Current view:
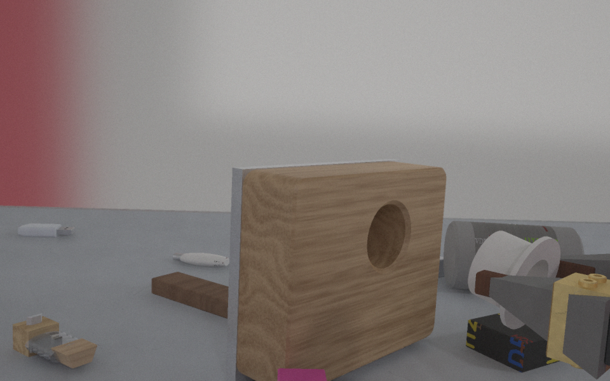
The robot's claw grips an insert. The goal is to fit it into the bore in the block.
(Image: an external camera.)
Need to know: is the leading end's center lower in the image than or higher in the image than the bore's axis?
lower
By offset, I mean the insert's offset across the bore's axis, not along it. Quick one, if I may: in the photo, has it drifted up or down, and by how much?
Down, 1 mm
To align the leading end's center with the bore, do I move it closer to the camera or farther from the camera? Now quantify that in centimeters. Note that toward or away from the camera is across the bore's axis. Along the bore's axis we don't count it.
farther, 0.6 cm
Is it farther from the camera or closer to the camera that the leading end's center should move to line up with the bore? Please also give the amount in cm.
farther, 0.6 cm
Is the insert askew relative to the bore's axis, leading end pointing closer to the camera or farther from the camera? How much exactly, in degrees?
farther, 1 degree
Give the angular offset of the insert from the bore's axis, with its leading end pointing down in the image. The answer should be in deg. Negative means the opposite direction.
-12
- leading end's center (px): [489, 262]
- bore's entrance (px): [390, 237]
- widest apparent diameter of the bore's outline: 66 px
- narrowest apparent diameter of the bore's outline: 37 px
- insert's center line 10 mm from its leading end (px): [511, 273]
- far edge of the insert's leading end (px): [503, 266]
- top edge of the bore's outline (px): [397, 205]
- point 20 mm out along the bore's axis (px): [427, 245]
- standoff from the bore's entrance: 5.2 cm
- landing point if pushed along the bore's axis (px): [382, 238]
